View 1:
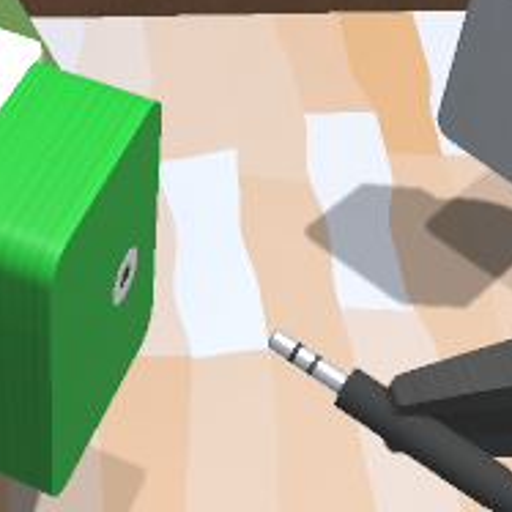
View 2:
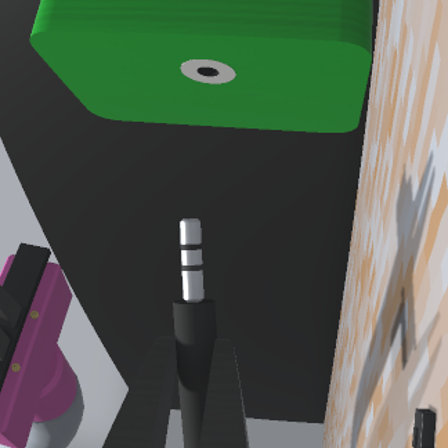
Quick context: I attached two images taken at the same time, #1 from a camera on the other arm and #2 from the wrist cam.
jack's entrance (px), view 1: [125, 275]
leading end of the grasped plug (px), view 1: [272, 336]
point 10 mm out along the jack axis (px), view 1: [179, 296]
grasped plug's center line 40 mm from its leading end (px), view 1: [493, 485]
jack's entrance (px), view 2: [208, 71]
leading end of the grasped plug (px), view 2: [190, 218]
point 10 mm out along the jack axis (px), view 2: [200, 123]
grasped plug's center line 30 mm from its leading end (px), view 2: [199, 391]
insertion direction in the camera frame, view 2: [0.07, -0.93, 0.36]
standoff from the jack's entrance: 26.7 mm
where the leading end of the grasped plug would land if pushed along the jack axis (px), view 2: [208, 74]
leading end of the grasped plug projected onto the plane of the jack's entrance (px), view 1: [122, 280]
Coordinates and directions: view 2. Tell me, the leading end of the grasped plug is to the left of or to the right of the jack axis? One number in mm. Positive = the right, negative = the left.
0.2
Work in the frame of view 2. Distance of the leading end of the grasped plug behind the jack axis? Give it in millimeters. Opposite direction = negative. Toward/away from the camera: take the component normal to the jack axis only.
1.1
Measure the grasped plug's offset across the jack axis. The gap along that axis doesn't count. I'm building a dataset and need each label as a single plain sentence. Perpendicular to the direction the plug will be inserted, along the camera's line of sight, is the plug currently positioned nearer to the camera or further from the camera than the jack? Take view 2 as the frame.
It is positioned further from the camera.
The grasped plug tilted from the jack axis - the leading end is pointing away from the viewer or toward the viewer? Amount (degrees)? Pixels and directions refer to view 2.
toward, 10°
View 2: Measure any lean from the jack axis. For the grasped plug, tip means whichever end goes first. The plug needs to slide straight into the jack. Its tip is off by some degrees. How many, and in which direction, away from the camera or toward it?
10 degrees, toward the camera.
